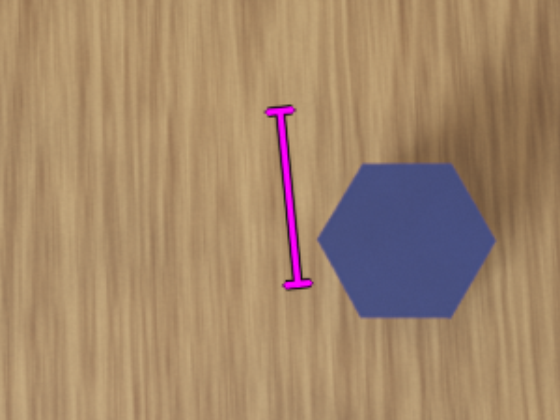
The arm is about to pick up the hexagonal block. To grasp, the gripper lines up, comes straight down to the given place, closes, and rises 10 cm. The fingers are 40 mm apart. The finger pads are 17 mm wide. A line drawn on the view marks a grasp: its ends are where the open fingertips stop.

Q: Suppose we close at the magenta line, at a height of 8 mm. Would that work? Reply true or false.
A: false
